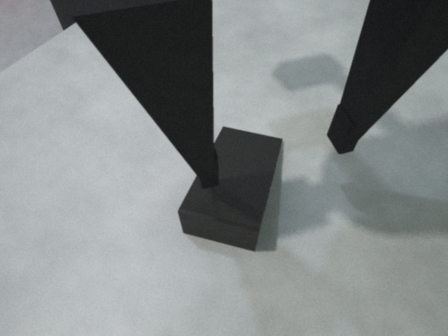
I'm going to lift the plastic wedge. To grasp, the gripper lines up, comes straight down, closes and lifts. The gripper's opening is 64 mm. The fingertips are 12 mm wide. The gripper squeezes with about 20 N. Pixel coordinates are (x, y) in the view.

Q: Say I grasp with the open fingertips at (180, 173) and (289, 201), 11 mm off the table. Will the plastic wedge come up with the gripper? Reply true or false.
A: true
